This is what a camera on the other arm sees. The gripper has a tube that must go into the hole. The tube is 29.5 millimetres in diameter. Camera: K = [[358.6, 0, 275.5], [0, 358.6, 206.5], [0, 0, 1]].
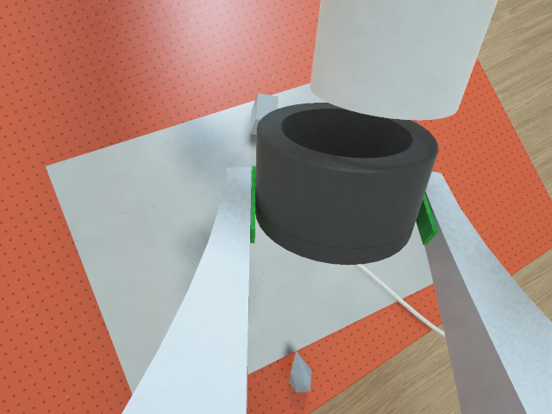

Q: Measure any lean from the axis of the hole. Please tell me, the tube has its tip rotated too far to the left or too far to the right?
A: Too far to the left.
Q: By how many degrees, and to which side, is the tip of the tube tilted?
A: 2° to the left
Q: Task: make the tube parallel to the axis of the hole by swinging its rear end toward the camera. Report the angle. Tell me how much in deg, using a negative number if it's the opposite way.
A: 0
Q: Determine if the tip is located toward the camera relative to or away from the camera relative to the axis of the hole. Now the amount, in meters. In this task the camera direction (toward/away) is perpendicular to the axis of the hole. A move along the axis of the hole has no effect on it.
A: 0.0048 m toward
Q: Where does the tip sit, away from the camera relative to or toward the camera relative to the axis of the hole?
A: toward
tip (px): (381, 93)
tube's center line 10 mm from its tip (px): (394, 40)
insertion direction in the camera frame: [-0.05, 0.83, 0.55]
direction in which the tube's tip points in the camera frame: [-0.07, 0.83, 0.56]
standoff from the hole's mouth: 0.0104 m
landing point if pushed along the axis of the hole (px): (371, 141)
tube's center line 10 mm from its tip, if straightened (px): (392, 40)
